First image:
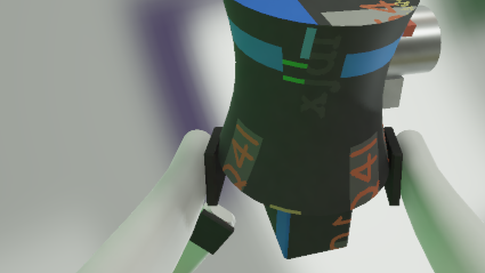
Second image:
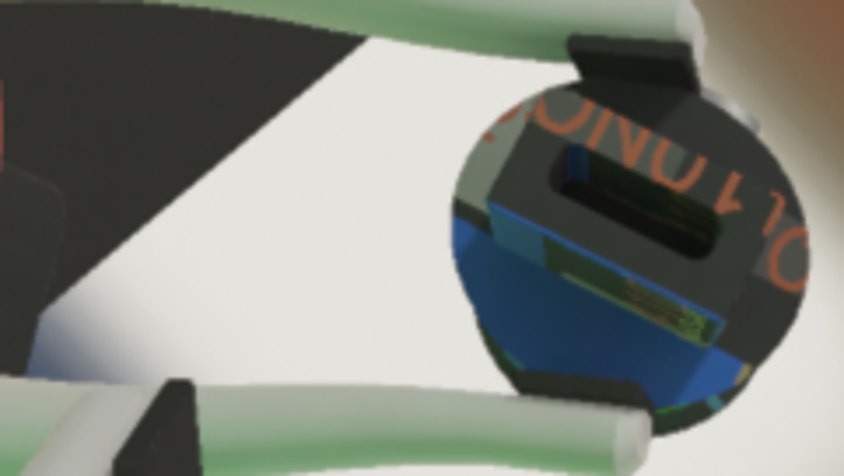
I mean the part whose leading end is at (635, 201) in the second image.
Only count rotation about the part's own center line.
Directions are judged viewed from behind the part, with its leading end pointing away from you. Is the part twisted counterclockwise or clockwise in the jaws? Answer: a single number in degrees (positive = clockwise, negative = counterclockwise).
-19

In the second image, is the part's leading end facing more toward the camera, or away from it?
Toward

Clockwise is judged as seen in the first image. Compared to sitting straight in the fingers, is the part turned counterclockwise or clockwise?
Counterclockwise
